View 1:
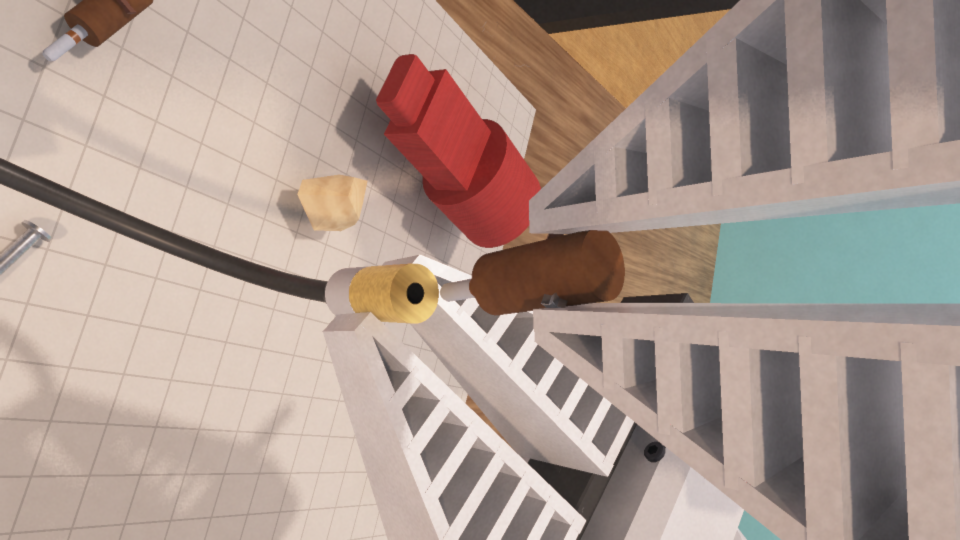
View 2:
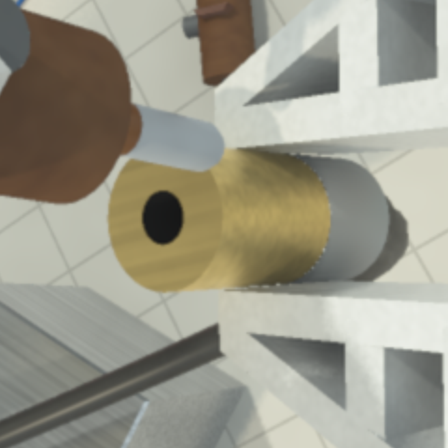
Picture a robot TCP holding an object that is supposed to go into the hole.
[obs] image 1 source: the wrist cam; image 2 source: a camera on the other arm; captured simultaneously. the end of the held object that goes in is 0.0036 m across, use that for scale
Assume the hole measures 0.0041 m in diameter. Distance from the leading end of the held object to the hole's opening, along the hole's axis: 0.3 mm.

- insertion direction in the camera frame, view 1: [-0.68, 0.03, 0.74]
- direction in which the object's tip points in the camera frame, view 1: [-0.69, 0.14, 0.71]
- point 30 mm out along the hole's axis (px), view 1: (537, 292)
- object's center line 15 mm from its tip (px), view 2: (48, 112)
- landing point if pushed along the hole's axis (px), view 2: (212, 148)
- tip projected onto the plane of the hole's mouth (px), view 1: (444, 293)
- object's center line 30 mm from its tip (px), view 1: (570, 270)
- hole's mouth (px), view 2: (162, 217)
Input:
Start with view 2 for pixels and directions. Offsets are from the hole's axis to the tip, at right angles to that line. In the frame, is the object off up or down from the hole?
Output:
up
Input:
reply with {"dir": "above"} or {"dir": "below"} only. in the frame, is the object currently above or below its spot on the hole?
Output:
{"dir": "above"}
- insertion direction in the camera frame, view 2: [0.66, 0.00, 0.75]
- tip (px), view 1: (445, 293)
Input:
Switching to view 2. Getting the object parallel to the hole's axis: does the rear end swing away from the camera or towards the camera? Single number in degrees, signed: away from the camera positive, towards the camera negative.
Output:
-4
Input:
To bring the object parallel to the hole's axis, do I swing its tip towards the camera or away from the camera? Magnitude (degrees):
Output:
away, 4 degrees
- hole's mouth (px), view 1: (415, 293)
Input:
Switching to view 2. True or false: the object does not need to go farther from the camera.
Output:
False
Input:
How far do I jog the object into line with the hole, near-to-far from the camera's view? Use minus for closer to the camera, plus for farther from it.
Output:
+4 mm
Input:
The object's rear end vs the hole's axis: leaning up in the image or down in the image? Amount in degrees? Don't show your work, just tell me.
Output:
up, 5 degrees
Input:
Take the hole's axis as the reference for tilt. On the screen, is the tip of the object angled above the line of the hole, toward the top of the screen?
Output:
No
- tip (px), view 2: (210, 148)
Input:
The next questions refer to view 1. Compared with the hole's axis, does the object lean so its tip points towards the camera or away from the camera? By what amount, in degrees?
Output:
towards, 1 degree
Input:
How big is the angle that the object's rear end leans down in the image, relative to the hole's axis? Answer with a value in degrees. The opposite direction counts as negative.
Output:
-7
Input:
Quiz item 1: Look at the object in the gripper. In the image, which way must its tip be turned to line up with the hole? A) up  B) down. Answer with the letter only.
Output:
A
